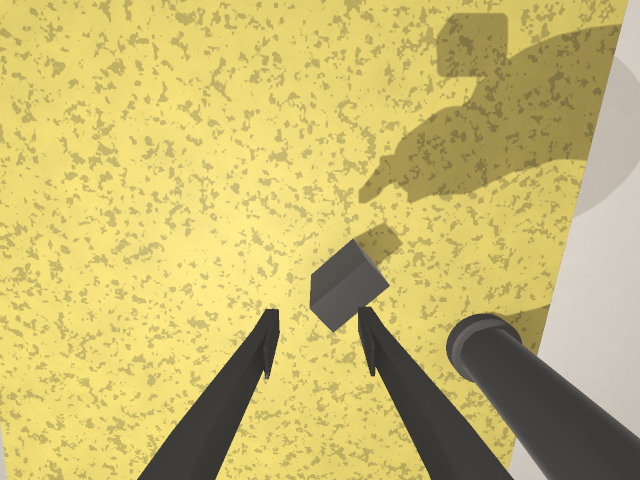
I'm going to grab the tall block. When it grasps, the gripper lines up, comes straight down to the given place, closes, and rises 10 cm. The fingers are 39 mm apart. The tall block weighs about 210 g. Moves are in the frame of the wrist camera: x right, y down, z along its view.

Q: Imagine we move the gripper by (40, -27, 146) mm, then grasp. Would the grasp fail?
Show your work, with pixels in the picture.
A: Open fingertips: (339, 253) and (379, 252)
Their height above the table: 75 mm
Way in: clear.
The fingers overlap it by 28 mm from their tips.
They meet a corner or a slope.
That's too steep for friction to hold.
Answer: Yes.
